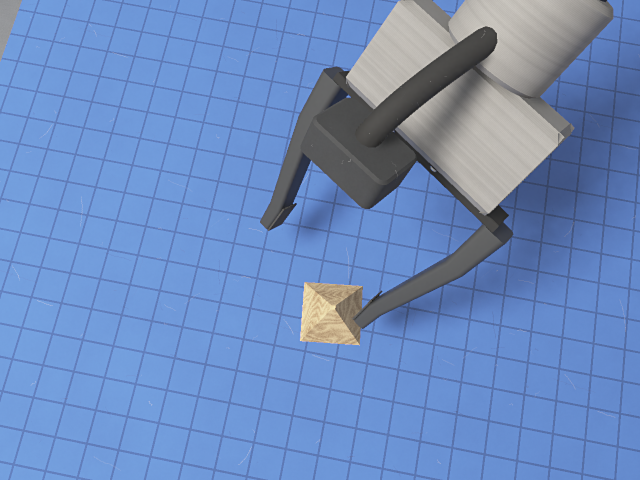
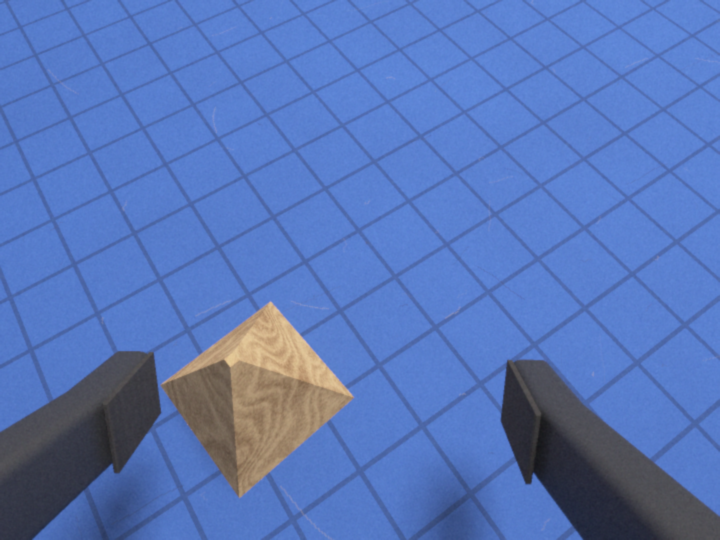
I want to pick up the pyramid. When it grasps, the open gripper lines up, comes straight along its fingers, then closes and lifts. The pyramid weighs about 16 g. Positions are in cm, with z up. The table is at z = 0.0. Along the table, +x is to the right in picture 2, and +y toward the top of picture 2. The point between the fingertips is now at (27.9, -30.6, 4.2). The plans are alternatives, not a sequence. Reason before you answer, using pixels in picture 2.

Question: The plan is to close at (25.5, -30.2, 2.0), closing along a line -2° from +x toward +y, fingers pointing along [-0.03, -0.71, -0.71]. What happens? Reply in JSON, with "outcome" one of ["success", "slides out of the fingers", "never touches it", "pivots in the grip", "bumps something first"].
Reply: Open fingertips: (106, 390) and (400, 400)
Their height above the table: 2.0 cm
Way in: clear.
The fingers overlap it by 1.6 cm from their tips.
They meet a corner or a slope.
That's too steep for friction to hold.
Answer: {"outcome": "slides out of the fingers"}

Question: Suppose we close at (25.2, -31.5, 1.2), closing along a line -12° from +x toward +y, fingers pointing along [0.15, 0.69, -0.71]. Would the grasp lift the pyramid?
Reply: Open fingertips: (105, 414) and (385, 479)
Their height above the table: 1.2 cm
Way in: clear.
The fingers overlap it by 0.3 cm from their tips.
They meet a corner or a slope.
That's too steep for friction to hold.
Answer: No
